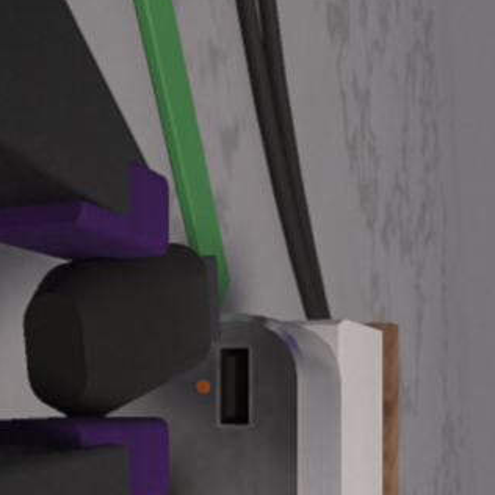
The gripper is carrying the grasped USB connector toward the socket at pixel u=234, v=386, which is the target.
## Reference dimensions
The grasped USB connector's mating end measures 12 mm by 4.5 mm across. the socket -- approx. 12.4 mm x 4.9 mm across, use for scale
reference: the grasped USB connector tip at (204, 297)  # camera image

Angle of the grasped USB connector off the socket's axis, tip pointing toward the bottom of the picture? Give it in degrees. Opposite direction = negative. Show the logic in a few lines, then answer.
Tip at (204, 297)
30 mm back along its center line: (124, 326)
If it were straight, that would be at (123, 276)
The difference has a component of 48.9 px toward the bottom of the picture
At about 8.54 px/mm, that's 48.9 / 8.54 = 5.7 mm
Its tail end leans asin(5.7 / 30) = 11° that way, so its tip points toward the top of the picture
Answer: -11

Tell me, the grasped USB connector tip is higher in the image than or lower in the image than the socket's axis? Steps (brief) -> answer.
Tip at (204, 297), socket at (234, 386)
Gap along the axis ≈ 19.8 mm
Pushed straight in, it lands at (243, 307)
Its miss has a component of 78.7 px toward the top of the picture
Scale that way ≈ 6.26 px/mm
Offset = 78.7 / 6.26 = 12.6 mm
Answer: Higher
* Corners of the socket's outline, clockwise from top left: (219, 347), (249, 347), (249, 425), (219, 424)
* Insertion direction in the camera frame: [0.38, 0.00, 0.92]
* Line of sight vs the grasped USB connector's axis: 19 degrees
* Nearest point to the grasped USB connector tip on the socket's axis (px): (194, 385)
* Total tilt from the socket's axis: 11 degrees
